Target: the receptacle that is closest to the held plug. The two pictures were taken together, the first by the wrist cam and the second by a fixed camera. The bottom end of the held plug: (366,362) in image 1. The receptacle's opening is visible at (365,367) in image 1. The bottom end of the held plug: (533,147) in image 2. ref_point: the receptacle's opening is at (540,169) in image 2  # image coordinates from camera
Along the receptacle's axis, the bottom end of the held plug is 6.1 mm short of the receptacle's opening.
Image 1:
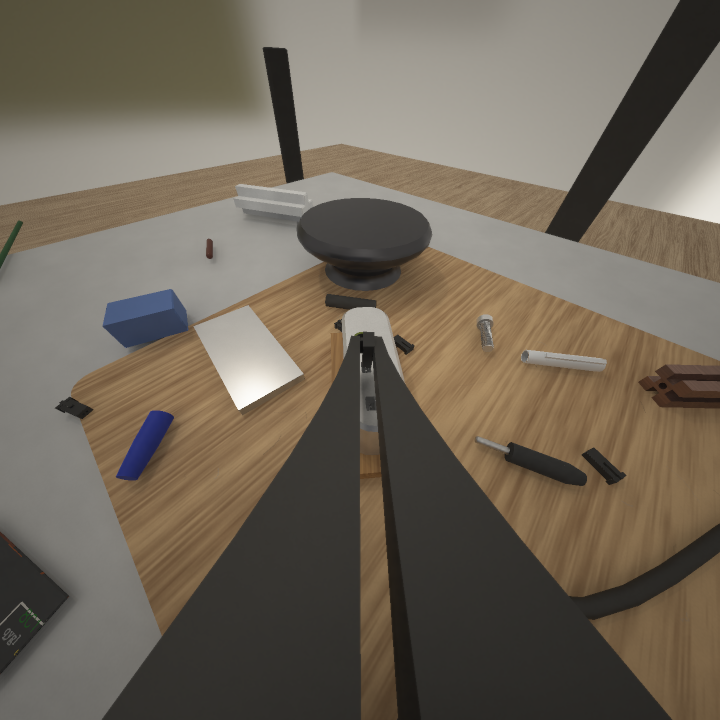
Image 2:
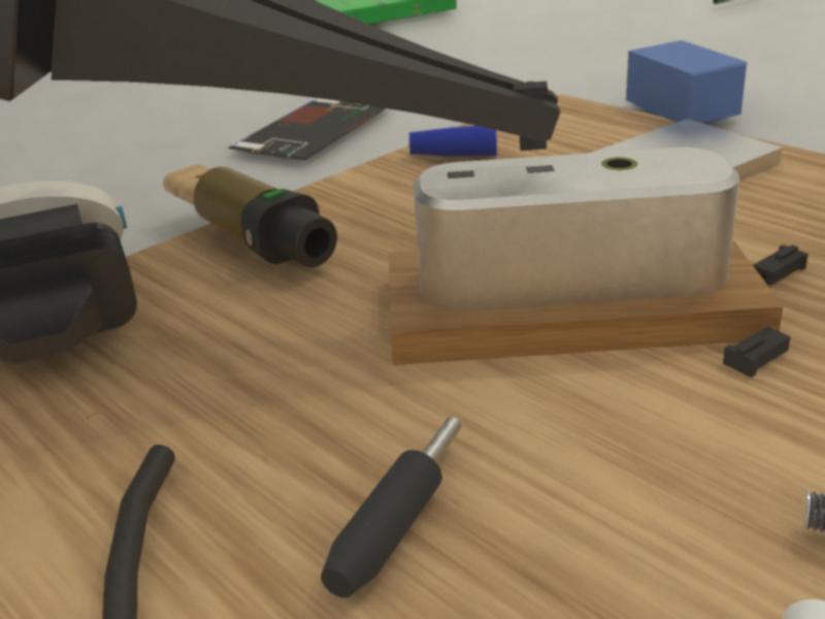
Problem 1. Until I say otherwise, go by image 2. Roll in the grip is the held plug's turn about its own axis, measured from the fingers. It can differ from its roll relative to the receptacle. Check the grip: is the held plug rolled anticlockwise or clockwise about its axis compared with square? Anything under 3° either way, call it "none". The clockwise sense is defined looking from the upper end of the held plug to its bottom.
none

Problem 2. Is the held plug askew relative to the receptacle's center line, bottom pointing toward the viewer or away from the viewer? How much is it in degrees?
away, 1°

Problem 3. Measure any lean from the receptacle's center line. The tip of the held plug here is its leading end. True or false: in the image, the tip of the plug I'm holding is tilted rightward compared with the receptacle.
True

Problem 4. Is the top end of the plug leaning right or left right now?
Left

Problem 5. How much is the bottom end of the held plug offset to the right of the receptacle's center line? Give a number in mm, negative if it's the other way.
-2

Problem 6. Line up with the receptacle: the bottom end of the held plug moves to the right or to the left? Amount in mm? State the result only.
right, 2 mm

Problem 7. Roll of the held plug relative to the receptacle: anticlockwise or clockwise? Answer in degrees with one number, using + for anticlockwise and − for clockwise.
-6
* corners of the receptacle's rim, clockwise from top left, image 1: (360,361), (369,361), (371,372), (361,373)
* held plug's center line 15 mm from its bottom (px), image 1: (368,341)
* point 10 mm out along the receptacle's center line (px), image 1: (366,354)
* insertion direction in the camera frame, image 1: [-0.02, 0.64, 0.77]
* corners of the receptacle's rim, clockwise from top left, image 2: (525,166), (552,164), (555,171), (527,173)
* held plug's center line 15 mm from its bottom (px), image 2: (530,91)
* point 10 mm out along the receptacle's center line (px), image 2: (540,133)
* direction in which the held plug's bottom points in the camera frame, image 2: [0.11, 0.86, 0.51]
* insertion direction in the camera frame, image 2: [0.06, 0.86, 0.50]
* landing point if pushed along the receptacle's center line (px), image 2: (533,169)
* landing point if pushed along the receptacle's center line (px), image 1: (366,369)
